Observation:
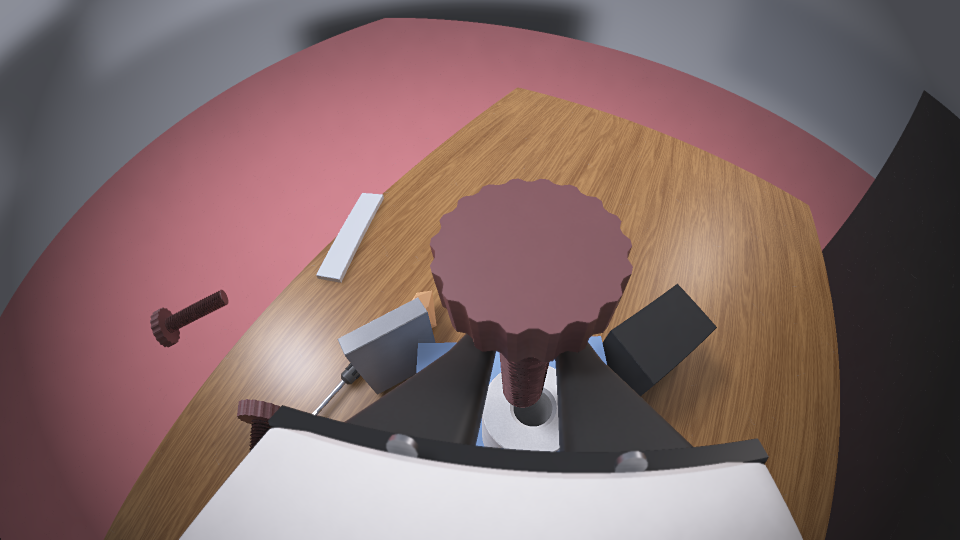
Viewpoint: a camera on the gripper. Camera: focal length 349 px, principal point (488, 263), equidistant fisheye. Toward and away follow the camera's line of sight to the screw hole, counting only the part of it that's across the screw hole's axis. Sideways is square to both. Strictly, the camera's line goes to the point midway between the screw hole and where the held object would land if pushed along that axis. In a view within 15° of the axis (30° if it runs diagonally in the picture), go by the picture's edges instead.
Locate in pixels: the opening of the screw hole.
(533, 406)
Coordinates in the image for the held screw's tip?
(522, 389)
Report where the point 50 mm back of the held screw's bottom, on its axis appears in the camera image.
(525, 349)
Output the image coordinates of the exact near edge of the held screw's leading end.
(515, 405)
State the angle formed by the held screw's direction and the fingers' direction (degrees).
56°
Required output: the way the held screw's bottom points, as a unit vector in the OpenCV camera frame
[0.06, 0.62, 0.78]
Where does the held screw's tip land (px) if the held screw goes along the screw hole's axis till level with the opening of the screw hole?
(520, 396)
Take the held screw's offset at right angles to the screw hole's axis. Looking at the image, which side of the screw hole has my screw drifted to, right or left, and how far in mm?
Left, 8.5 mm
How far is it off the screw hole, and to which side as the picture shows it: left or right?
8.5 mm to the left
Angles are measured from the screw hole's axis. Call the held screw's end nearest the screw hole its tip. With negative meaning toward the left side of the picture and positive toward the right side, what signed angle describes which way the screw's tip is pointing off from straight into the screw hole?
+4°
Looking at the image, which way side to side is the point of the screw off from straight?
Right
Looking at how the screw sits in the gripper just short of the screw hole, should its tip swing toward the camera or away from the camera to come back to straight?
Its tip should swing 2° toward the camera.
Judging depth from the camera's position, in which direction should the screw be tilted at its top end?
Away from the camera's position
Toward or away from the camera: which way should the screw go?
Toward the camera
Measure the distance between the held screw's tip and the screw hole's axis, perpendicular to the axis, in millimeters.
9.0 mm
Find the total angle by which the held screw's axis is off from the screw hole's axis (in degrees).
5°
